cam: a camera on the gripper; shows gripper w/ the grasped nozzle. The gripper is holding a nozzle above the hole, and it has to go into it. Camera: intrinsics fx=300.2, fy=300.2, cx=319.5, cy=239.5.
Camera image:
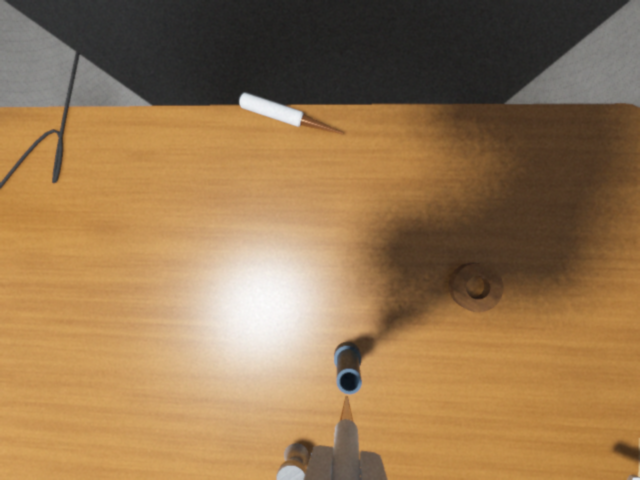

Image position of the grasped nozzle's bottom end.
[346, 397]

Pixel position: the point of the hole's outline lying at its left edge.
[339, 381]

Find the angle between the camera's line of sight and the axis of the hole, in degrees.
25

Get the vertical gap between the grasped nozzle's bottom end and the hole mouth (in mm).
10.9

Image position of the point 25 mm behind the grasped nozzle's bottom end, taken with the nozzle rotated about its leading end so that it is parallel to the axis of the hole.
[348, 427]

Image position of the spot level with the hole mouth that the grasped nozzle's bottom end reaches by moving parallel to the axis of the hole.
[346, 386]

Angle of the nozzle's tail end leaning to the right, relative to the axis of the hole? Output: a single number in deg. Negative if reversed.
-1

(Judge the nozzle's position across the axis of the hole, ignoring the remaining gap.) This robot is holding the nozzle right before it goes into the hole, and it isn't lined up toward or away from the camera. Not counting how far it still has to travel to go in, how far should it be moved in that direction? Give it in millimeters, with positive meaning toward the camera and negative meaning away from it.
+2.9 mm

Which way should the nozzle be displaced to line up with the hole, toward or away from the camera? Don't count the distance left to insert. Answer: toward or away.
toward

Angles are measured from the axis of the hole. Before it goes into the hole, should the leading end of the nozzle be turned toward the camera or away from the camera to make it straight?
toward

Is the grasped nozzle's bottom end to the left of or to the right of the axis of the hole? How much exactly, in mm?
1.8 mm left

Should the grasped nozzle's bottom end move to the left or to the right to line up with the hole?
right
